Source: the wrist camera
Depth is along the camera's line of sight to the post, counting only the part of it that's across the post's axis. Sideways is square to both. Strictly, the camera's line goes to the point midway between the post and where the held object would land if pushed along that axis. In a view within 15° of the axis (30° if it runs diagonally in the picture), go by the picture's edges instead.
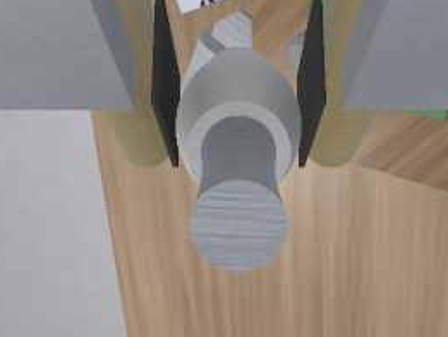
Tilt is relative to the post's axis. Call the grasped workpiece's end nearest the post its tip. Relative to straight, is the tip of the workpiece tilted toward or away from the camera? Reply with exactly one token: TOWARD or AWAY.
AWAY
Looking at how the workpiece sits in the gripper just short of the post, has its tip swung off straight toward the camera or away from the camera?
Its tip has swung 34° away from the camera.
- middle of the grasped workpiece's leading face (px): (238, 82)
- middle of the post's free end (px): (297, 56)
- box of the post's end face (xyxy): [286, 44, 309, 69]
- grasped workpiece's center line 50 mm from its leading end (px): (238, 136)
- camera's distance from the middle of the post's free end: 21.6 cm
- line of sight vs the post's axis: 36 degrees
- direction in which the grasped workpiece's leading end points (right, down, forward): [0.00, -0.31, 0.95]
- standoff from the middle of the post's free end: 29.6 mm
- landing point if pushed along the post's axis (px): (294, 50)
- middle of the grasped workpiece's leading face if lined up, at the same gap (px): (242, 89)
